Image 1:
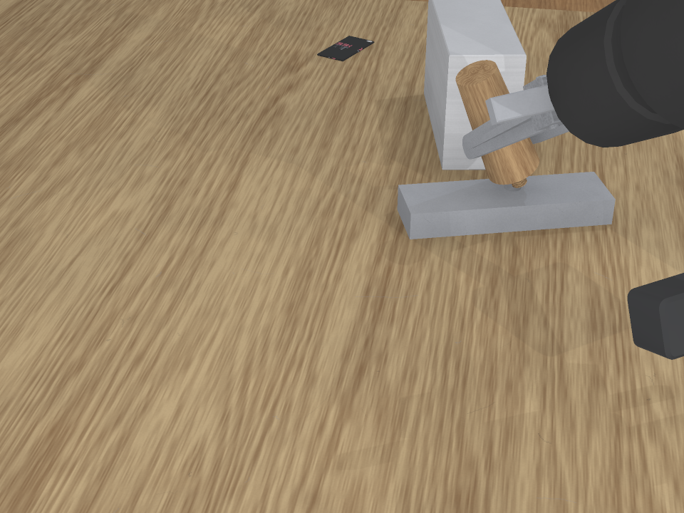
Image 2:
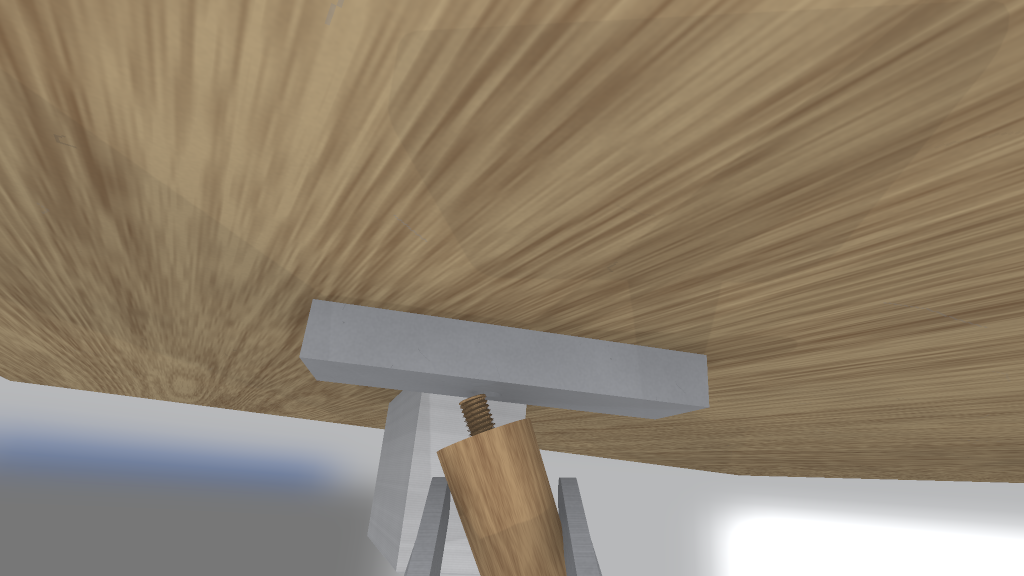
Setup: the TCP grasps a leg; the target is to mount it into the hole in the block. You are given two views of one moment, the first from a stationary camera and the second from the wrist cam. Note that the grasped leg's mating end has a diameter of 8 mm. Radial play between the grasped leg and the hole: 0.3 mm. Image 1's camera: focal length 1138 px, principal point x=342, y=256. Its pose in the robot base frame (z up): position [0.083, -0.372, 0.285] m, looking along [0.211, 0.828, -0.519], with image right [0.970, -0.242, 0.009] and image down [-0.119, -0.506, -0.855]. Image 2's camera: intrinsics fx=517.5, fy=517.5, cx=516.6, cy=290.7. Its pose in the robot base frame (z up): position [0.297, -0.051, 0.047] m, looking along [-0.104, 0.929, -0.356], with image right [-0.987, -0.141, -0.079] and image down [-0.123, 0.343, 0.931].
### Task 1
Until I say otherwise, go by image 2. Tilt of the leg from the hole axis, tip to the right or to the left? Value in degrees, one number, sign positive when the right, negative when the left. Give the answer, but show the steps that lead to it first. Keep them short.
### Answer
Tip at x=472, y=398
30 mm back along its center line: x=508, y=510
If it were straight, that would be at x=459, y=518
The difference has a component of 48.6 px to the right
At about 3.93 px/mm, that's 48.6 / 3.93 = 12.4 mm
Its rear end leans asin(12.4 / 30) = 24° that way, so its tip points to the left
So: -24
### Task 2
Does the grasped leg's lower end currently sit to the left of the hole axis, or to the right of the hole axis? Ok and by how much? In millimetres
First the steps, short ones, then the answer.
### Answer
Tip at x=472, y=398, hole at x=486, y=393
Gap along the axis ≈ 1.6 mm
Pushed straight in, it lands at x=472, y=392
Its miss has a component of 14.1 px to the left
Scale that way ≈ 3.65 px/mm
Offset = 14.1 / 3.65 = 3.9 mm
So: 3.9 mm left
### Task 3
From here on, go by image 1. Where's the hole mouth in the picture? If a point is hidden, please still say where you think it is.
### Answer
x=512, y=187
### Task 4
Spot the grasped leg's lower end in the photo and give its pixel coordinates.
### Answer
x=519, y=183
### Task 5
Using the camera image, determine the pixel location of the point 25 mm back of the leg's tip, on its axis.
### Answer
x=504, y=143
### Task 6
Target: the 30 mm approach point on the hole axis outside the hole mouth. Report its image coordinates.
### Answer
x=517, y=131
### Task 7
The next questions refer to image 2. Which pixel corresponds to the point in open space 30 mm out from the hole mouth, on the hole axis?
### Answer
x=474, y=512
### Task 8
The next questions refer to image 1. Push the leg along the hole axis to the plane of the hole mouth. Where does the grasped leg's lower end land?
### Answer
x=519, y=186
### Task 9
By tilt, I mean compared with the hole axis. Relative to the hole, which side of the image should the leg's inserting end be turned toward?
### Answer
Left
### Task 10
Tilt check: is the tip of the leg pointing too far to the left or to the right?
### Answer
right
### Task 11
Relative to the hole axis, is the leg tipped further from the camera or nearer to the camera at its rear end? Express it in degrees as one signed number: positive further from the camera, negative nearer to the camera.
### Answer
-11
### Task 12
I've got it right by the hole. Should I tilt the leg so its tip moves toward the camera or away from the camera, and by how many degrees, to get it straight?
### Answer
Tip toward the camera, 11°
